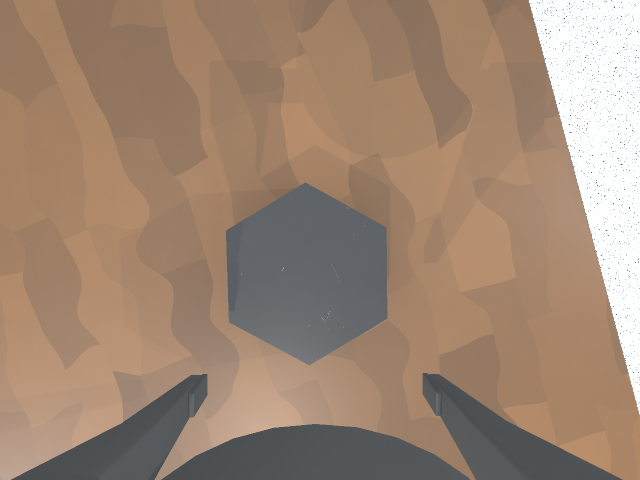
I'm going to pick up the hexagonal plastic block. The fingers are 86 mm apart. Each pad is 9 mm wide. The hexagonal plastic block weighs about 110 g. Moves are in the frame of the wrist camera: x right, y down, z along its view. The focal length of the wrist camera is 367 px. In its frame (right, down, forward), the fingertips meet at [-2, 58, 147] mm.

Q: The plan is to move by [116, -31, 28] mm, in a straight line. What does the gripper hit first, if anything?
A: Nothing

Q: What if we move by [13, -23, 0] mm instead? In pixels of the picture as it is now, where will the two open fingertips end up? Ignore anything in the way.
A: [240, 327] and [454, 327]

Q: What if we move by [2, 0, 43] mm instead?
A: [236, 351] and [402, 350]
